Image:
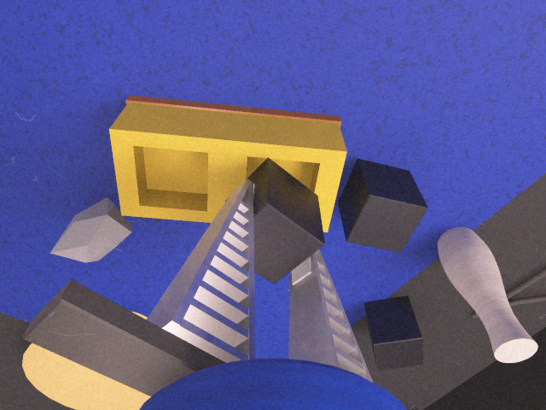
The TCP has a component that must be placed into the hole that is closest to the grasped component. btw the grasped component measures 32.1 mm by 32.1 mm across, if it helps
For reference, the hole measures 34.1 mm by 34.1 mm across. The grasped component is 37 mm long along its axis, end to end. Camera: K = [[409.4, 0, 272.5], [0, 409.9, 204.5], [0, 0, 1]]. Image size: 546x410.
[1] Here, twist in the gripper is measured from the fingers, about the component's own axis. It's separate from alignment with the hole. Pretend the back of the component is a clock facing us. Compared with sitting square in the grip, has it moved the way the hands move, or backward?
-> It has moved backward, 2.8°.

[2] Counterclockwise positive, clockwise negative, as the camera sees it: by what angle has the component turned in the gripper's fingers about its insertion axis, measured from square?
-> 2.8°

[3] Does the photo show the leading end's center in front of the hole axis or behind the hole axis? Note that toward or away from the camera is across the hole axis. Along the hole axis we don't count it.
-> Behind

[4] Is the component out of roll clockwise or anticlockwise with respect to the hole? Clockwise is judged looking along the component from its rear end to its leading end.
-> Clockwise

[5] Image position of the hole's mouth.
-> [279, 190]

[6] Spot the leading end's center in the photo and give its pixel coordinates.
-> [271, 197]

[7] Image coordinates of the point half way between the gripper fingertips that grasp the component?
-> [272, 212]

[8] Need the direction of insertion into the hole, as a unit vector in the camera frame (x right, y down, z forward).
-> [0.00, -0.59, 0.81]

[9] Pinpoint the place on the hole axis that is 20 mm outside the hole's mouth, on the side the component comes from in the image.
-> [280, 214]

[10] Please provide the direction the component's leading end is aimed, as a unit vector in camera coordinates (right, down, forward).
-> [0.00, -0.58, 0.81]

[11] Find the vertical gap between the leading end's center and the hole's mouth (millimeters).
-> 2

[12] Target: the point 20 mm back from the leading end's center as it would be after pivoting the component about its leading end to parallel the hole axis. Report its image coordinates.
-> [271, 222]

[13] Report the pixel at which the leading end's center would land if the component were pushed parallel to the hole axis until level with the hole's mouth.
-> [271, 194]
